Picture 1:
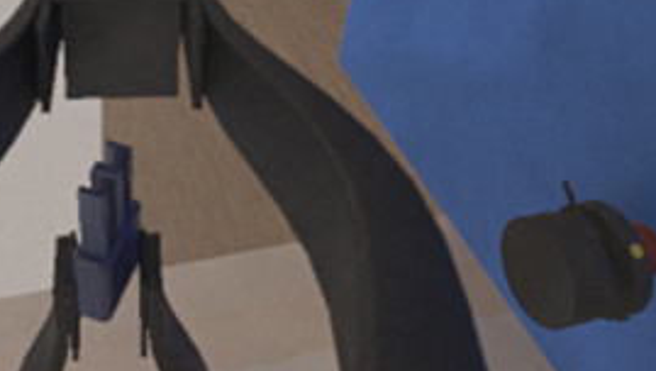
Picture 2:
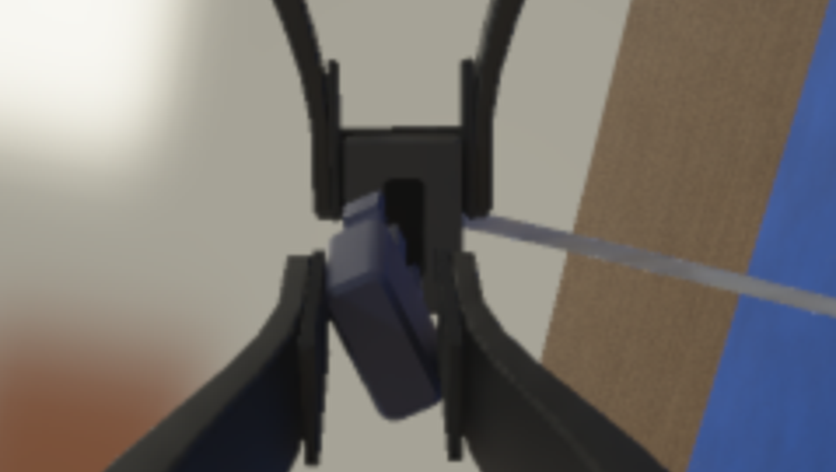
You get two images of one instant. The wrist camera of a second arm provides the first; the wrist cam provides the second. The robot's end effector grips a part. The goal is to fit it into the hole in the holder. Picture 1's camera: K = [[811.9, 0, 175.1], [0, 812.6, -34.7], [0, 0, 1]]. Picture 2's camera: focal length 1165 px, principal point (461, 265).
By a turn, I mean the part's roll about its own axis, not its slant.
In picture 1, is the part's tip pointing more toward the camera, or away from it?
toward

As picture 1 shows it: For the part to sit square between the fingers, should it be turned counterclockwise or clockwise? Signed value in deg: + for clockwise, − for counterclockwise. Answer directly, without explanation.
-24

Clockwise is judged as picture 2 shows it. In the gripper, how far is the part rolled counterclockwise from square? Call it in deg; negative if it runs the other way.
+24
